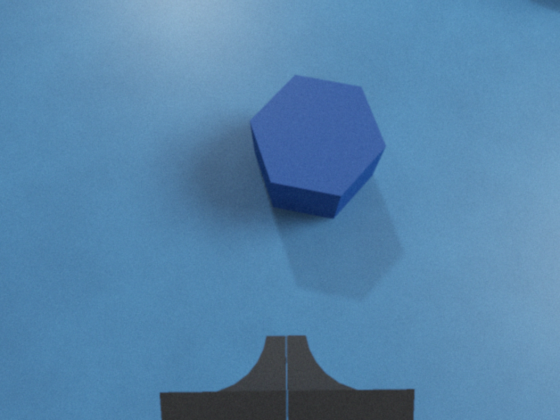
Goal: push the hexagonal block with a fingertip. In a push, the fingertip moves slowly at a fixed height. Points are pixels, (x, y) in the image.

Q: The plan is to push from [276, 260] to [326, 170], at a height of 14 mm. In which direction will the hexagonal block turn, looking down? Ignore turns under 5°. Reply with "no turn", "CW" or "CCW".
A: CCW
